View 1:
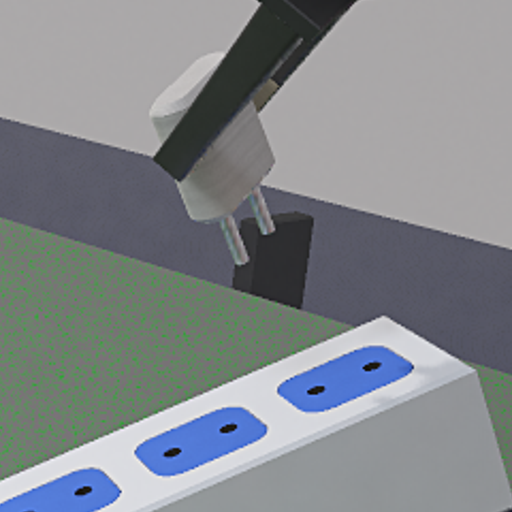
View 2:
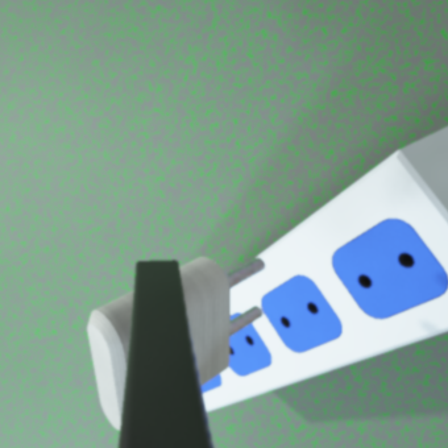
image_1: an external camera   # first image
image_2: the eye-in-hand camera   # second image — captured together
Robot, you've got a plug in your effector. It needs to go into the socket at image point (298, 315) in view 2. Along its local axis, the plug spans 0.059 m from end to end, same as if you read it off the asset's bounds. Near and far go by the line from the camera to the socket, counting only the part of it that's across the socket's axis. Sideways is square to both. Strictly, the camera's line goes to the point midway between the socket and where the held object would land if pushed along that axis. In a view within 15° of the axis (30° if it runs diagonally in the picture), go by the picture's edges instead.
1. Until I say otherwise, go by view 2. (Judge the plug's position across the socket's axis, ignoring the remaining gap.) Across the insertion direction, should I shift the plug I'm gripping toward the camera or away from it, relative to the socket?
I should shift it away from the camera.
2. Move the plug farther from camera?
Yes
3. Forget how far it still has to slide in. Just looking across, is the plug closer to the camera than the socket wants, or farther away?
closer
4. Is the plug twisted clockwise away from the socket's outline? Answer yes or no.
No
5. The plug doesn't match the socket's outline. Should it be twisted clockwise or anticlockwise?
clockwise
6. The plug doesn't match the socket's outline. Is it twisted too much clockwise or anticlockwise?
anticlockwise
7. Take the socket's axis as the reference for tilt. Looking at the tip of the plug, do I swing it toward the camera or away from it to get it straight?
Away
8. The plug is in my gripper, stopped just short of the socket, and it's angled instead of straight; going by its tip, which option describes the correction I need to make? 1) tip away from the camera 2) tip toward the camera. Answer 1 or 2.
1
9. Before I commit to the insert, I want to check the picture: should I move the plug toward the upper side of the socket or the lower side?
Move it toward the lower side in the picture.
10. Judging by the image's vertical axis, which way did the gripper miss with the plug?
Up
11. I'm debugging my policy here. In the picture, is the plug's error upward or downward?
Upward
